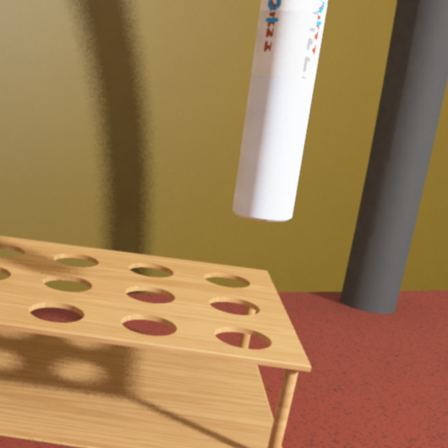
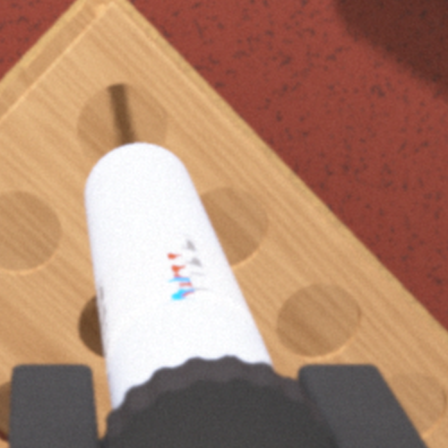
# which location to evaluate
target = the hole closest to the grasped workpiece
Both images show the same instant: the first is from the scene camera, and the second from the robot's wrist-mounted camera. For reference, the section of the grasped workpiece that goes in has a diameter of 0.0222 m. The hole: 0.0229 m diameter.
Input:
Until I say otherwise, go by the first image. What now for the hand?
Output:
Swing the grasped workpiece's tail end 2° right, pivoting on its tip. Move the grasped workpiece 2.1 mm right and 2.0 mm toward the camera. Then push it straight in.
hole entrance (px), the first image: (242, 337)
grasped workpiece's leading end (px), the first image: (261, 215)
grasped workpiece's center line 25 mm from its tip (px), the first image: (271, 149)
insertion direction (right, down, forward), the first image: [-0.10, 0.93, 0.35]
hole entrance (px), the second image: (122, 129)
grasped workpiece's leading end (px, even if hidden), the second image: (137, 195)
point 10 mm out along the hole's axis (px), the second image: (125, 138)
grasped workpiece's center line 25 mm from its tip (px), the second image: (150, 238)
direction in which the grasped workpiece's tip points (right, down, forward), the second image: [0.00, -0.44, 0.90]
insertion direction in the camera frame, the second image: [0.00, -0.39, 0.92]
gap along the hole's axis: 49.8 mm
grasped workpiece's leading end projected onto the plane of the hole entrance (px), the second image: (120, 140)
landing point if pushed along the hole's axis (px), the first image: (238, 334)
